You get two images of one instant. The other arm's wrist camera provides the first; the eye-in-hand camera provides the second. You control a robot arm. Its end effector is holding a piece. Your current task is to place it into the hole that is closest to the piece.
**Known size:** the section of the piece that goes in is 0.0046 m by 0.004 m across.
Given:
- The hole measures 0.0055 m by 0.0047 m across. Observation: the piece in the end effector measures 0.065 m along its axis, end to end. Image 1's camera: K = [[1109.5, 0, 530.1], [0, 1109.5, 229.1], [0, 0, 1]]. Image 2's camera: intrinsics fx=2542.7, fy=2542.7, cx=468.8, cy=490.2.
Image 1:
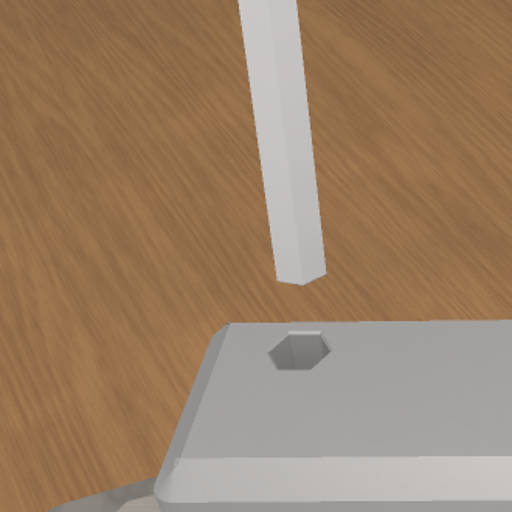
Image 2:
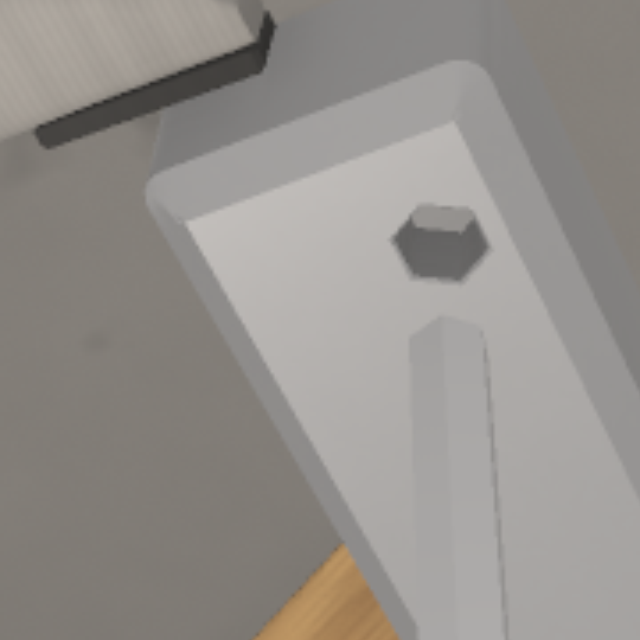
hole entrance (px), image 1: (299, 350)
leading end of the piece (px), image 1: (300, 272)
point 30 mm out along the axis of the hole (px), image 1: (239, 34)
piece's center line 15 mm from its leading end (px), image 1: (280, 110)
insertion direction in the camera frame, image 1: [0.03, 0.82, 0.57]
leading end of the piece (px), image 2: (448, 345)
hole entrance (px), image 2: (441, 245)
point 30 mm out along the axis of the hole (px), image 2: (428, 576)
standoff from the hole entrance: 8.5 mm
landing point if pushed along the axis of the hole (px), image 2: (451, 263)
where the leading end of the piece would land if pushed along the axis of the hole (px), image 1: (314, 349)

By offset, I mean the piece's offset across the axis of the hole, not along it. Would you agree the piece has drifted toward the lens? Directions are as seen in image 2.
No

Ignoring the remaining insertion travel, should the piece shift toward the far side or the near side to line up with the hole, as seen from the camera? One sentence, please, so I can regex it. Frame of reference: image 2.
It should shift toward the near side.

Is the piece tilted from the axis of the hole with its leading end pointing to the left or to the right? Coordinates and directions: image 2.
left

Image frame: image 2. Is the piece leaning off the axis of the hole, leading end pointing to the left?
yes

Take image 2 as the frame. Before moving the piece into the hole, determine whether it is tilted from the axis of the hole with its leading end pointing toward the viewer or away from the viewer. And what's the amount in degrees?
1 deg toward

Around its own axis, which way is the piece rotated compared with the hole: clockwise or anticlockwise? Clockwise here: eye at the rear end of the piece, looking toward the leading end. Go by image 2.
clockwise

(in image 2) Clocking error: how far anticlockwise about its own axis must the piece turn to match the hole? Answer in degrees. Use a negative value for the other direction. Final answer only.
14
